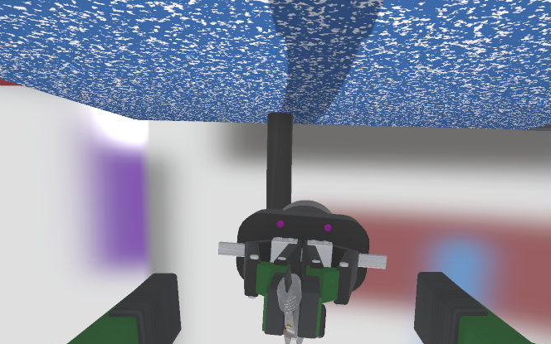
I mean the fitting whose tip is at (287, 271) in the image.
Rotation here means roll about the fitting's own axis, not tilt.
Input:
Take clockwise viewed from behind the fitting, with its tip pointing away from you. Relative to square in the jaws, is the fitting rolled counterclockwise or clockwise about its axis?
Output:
Counterclockwise
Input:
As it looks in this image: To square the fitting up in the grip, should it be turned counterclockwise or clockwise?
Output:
Counterclockwise
